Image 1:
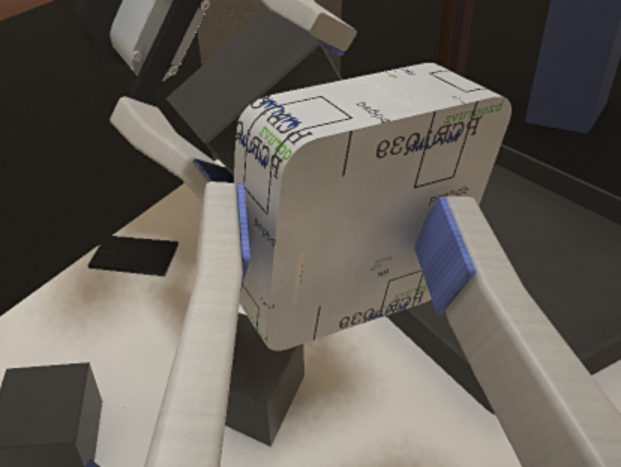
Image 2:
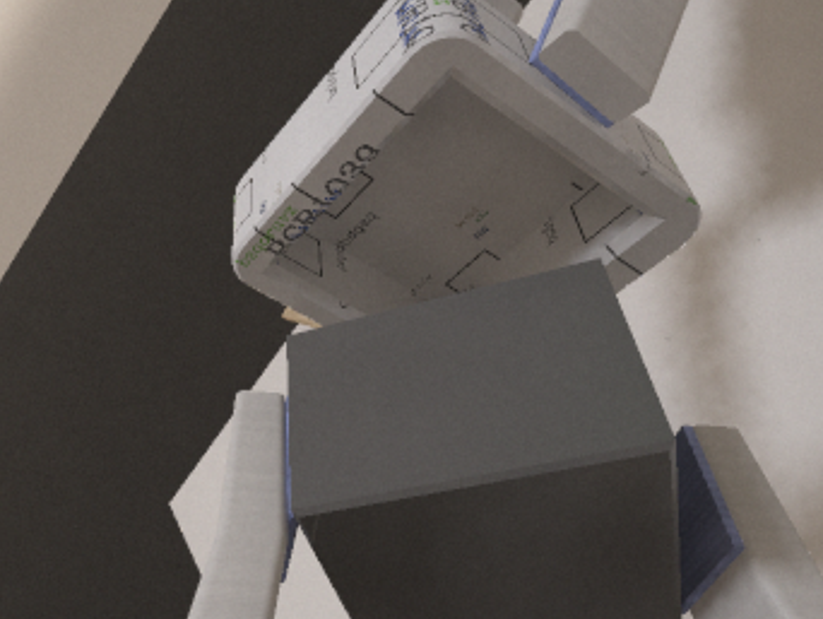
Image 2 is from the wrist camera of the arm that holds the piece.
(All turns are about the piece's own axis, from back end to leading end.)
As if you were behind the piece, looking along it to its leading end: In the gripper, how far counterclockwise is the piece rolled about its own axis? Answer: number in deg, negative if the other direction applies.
25
